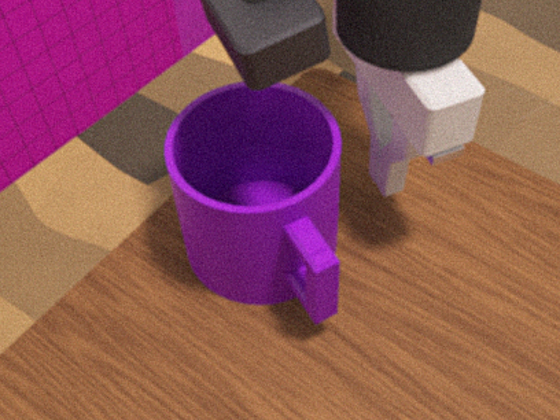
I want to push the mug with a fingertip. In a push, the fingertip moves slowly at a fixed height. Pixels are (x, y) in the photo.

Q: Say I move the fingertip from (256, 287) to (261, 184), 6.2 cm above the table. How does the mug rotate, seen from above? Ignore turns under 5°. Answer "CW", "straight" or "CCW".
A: straight

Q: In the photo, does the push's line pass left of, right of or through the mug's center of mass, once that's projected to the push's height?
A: Through it

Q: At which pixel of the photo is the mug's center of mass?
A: (263, 210)
